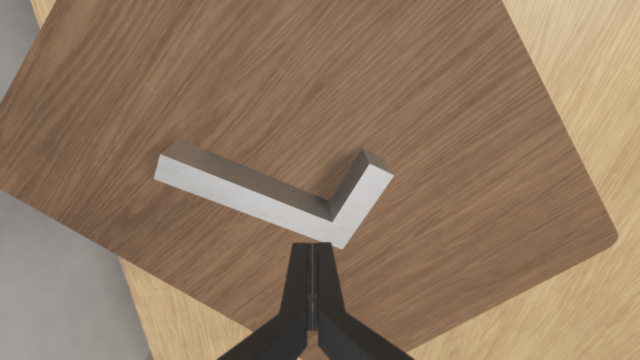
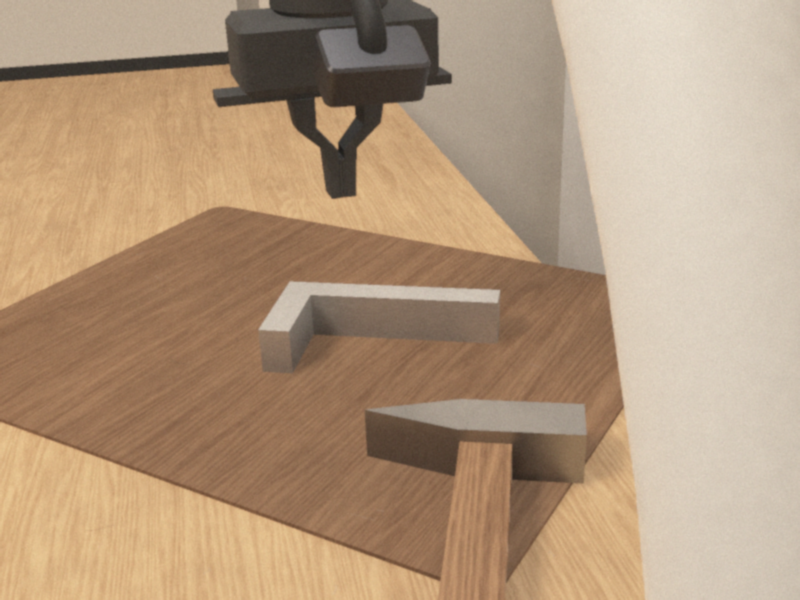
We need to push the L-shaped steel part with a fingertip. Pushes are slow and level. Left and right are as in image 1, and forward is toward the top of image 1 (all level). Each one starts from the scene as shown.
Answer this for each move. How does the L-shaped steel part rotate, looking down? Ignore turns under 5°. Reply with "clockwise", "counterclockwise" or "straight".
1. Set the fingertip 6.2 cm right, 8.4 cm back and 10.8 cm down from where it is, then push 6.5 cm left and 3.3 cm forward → clockwise
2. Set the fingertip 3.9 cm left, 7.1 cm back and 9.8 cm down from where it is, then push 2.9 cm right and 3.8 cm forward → counterclockwise
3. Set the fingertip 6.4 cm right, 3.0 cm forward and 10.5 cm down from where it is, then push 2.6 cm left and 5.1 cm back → clockwise
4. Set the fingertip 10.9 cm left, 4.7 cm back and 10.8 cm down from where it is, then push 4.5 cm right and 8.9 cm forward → clockwise
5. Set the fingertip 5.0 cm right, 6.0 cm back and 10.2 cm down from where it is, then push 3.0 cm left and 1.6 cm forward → straight
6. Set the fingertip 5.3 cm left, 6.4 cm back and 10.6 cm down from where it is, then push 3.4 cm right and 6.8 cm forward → clockwise
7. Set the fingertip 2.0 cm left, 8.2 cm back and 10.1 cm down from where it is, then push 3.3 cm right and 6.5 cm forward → counterclockwise
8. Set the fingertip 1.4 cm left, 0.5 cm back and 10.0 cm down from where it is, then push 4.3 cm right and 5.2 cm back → clockwise
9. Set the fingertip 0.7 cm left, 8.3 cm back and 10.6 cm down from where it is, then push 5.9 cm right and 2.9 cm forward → counterclockwise
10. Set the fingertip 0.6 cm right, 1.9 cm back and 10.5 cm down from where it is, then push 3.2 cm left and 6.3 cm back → clockwise
